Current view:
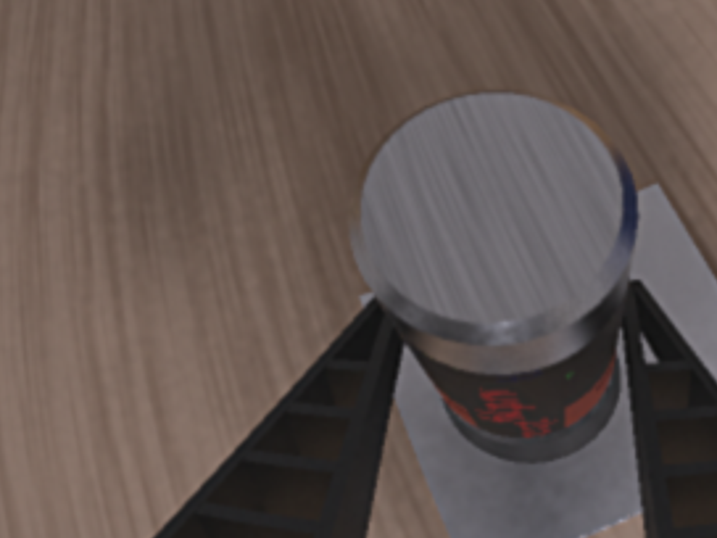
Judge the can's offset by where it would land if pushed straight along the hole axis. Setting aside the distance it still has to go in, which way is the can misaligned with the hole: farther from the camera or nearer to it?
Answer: Farther

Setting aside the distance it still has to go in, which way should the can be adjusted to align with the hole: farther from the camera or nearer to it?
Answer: Nearer

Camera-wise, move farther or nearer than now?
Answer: Nearer
